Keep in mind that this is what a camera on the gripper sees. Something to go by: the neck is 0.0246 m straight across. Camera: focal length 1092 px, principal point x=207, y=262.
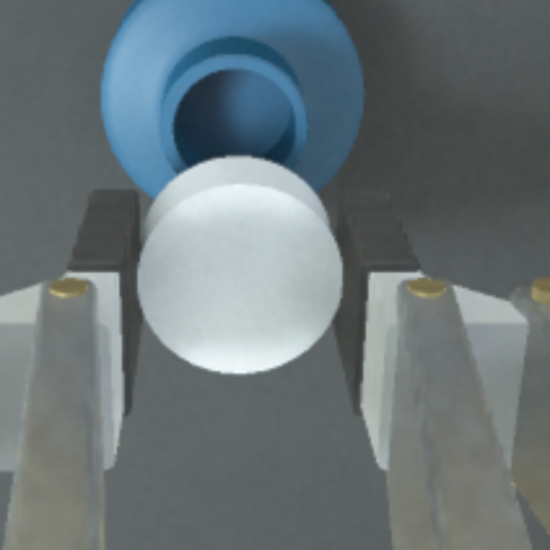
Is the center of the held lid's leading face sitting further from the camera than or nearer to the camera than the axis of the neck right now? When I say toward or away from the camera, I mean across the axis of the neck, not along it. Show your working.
Leading end at x=236, y=247, neck at x=234, y=129
Gap along the axis ≈ 8.5 mm
Pushed straight on, it lands at x=235, y=228
Its miss has a component of 98.9 px further from the camera
Scale that way ≈ 5.72 px/mm
Offset = 98.9 / 5.72 = 17.3 mm
So: Further
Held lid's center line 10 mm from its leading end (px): x=239, y=272
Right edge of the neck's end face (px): x=306, y=124
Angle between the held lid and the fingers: 1°
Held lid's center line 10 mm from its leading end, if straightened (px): x=238, y=272
